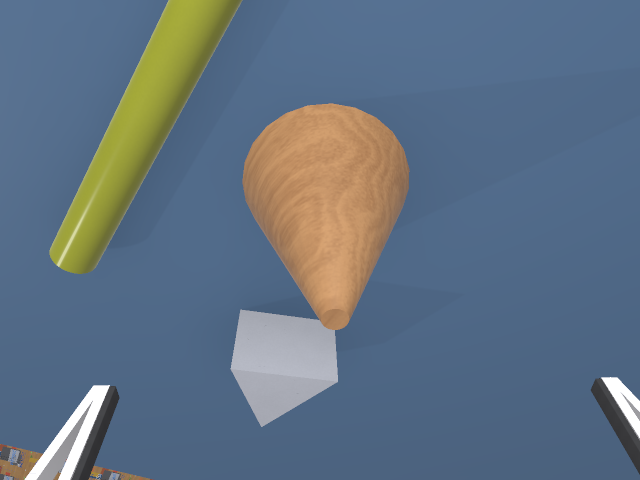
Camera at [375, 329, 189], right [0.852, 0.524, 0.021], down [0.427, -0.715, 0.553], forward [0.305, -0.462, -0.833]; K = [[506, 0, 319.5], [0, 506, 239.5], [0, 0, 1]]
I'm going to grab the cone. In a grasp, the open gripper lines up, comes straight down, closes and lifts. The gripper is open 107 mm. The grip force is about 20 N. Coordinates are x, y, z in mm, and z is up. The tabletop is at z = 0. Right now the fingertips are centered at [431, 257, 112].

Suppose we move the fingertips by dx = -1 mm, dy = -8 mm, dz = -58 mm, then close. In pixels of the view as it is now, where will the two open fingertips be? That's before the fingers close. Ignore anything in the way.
[162, 261] and [490, 257]

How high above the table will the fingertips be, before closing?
55 mm

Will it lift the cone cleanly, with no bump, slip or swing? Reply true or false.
true
